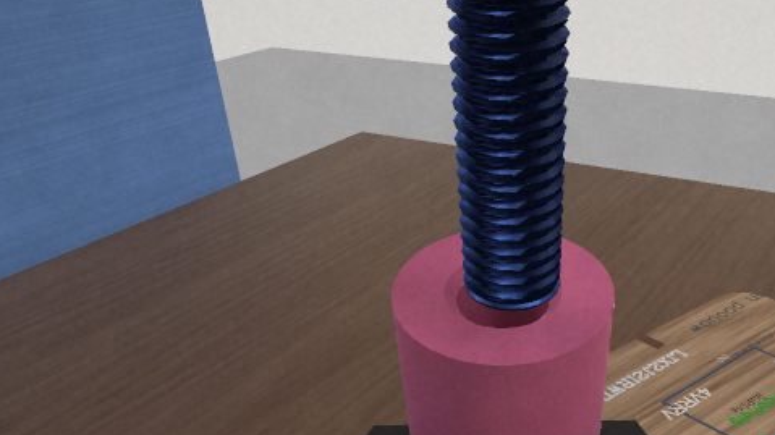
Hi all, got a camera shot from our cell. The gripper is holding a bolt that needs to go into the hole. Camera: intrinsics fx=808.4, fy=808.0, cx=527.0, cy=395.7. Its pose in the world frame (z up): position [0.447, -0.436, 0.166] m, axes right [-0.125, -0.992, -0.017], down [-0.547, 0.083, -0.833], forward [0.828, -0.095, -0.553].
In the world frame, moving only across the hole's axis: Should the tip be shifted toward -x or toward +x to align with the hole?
+x
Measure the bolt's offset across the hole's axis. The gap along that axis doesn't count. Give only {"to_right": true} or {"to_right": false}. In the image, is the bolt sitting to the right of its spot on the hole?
{"to_right": true}
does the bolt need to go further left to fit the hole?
yes
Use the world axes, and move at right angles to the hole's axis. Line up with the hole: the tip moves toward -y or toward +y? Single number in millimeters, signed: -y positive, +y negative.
0
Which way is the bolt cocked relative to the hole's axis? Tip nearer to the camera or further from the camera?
nearer
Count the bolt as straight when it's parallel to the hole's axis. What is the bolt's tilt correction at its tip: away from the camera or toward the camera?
The tip needs 3° away from the camera.
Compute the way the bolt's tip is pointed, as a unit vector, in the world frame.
[0.14, 0.00, -0.99]
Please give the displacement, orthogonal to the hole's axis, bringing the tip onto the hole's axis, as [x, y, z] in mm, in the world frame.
[6.5, 0.3, 1.3]
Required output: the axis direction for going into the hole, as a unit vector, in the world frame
[0.20, 0.00, -0.98]
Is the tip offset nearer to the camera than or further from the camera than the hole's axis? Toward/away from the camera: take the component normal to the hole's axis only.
nearer
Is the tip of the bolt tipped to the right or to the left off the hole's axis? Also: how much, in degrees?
0°
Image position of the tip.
(512, 285)
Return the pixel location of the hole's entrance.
(503, 289)
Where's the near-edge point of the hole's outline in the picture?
(503, 320)
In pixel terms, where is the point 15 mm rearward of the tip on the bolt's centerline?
(510, 144)
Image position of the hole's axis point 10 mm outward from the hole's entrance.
(502, 212)
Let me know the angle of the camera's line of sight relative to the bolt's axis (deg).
56°
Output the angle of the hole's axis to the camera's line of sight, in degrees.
52°
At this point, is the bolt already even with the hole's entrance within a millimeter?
no
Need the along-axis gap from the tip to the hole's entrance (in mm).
6 mm
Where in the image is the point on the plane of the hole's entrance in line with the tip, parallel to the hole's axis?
(512, 327)
